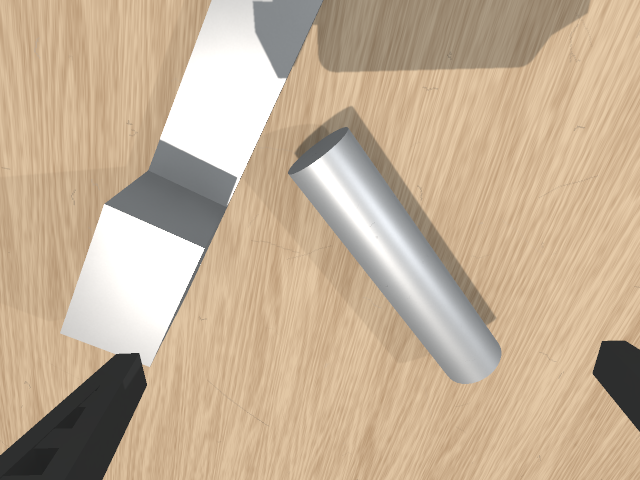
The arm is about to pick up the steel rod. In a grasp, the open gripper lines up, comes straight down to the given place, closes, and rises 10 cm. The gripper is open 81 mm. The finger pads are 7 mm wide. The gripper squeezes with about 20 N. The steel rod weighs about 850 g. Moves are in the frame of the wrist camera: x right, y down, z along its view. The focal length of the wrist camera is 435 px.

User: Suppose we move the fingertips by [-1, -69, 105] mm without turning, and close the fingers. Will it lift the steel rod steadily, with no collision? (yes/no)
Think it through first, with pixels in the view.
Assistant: Open fingertips: [241, 129] and [435, 124]
Their height above the table: 14 mm
Way in: clear.
The fingers overlap it by 14 mm from their tips.
They meet a corner or a slope.
That's too steep for friction to hold.
Answer: no

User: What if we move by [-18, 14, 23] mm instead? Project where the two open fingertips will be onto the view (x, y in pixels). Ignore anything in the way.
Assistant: [106, 400] and [457, 391]
